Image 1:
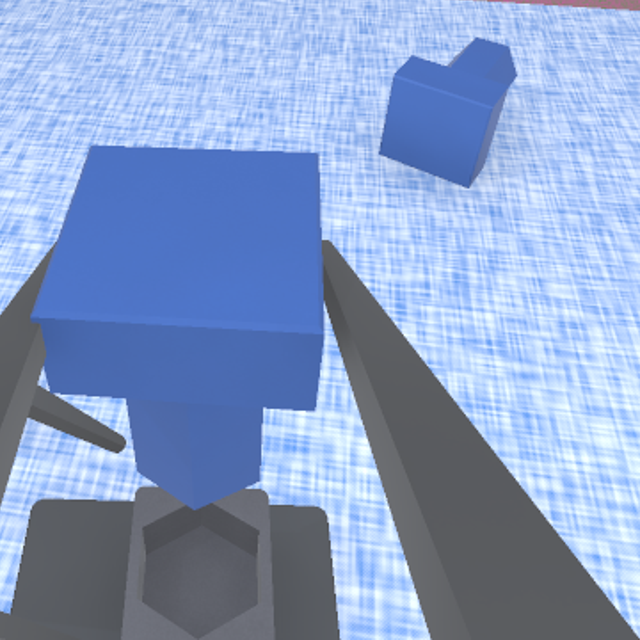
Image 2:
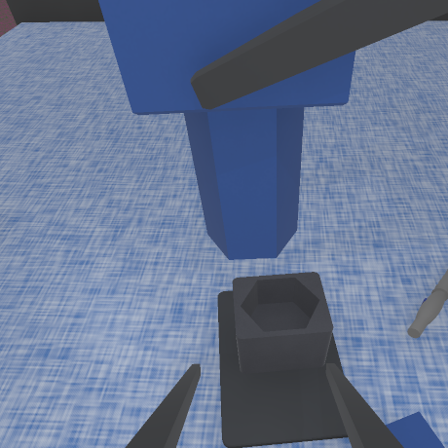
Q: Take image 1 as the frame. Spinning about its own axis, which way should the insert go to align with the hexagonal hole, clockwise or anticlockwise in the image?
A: It should go anticlockwise.
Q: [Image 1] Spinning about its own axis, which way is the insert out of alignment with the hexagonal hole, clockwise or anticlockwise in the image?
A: It's out clockwise.
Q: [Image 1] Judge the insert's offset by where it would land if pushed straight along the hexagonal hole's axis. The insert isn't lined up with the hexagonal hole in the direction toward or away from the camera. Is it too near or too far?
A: Too far
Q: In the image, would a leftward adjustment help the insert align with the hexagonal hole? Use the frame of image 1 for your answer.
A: Yes
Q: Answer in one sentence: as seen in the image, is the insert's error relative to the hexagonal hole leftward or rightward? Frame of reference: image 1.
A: Its error is rightward.
